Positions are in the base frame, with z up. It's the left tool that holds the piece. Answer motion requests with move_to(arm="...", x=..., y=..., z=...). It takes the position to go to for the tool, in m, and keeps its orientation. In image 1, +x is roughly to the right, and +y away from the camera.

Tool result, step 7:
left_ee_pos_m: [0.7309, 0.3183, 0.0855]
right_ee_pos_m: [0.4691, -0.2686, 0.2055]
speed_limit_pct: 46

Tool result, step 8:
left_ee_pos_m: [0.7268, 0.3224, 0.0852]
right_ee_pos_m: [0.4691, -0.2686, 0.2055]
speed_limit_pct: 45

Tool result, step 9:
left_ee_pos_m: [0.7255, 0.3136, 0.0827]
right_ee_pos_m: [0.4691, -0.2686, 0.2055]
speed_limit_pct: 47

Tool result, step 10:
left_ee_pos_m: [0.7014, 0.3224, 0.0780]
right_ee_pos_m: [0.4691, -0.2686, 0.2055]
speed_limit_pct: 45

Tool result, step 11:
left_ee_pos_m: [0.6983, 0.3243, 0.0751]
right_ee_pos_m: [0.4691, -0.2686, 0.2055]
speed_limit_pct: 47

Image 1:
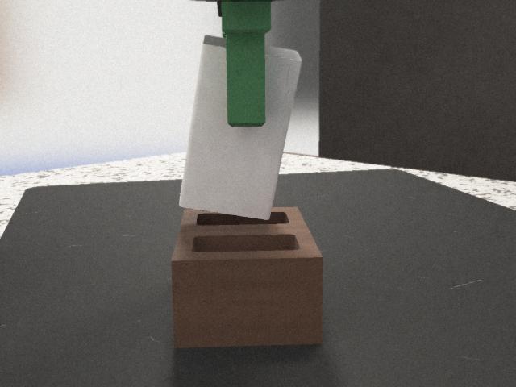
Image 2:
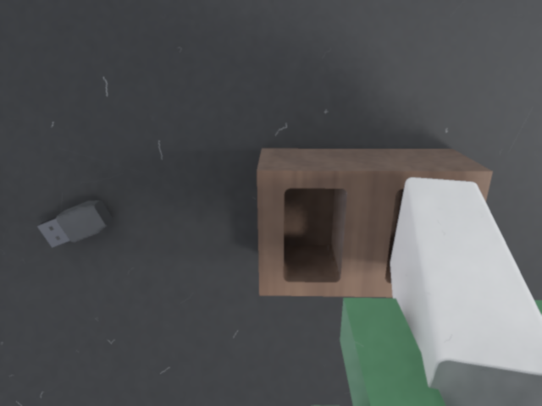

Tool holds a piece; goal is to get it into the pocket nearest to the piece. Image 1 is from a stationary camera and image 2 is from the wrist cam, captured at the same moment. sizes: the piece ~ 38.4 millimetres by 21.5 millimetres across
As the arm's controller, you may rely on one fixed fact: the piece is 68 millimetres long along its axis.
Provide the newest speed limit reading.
47%
